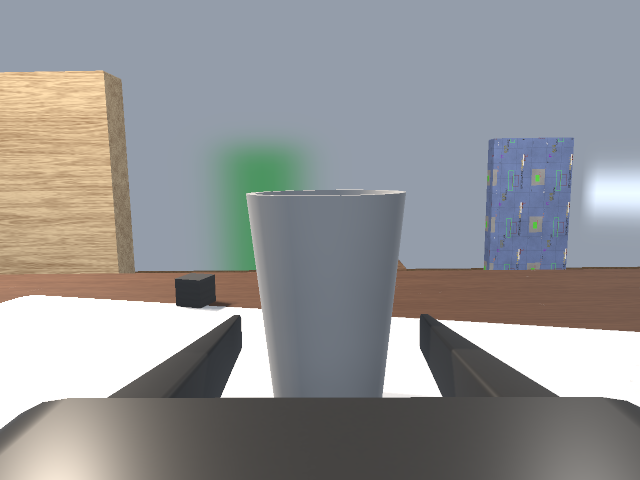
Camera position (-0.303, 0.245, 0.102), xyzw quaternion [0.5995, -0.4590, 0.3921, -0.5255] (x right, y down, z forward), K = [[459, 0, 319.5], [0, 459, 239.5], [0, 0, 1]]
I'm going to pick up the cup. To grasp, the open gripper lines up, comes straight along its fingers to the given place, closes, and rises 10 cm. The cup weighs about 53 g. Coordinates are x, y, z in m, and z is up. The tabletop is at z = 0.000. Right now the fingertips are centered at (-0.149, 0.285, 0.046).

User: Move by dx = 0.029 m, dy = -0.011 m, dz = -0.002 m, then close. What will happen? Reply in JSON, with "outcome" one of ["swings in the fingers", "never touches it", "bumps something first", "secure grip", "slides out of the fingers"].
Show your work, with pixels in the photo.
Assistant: Open fingertips: (296, 314) and (450, 313)
Their height above the table: 0.044 m
Way in: a finger hits the cup at (291, 318).
Answer: {"outcome": "bumps something first"}
